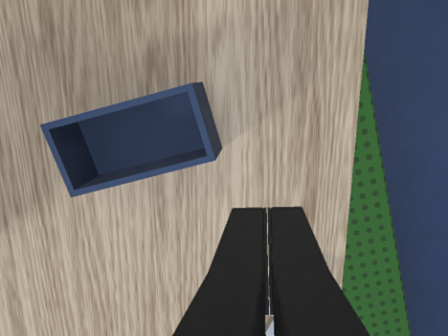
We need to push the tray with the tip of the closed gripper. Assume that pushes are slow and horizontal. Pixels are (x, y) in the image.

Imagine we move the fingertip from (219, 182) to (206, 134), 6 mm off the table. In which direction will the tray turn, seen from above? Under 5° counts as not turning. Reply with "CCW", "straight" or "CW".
CCW
